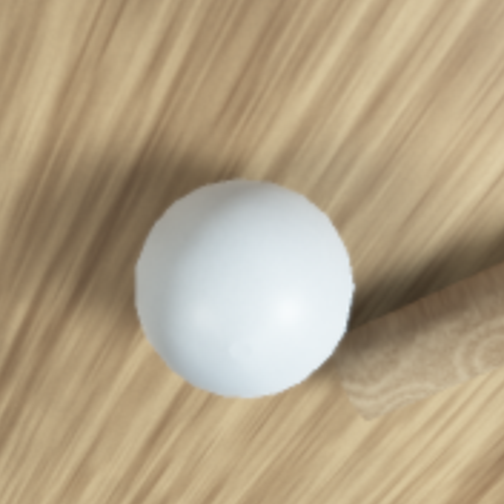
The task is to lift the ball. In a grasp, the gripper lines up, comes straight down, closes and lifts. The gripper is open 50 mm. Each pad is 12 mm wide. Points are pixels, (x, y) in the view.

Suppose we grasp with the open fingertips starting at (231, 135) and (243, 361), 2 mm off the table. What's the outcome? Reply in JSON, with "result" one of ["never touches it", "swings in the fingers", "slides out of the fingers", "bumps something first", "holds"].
{"result": "holds"}
